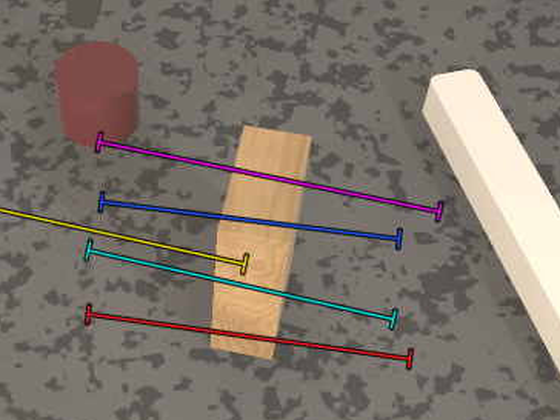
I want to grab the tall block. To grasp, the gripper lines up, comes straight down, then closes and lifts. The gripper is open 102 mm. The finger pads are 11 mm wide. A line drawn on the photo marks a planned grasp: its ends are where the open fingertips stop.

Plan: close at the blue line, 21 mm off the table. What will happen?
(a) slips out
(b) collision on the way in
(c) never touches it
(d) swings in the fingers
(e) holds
e
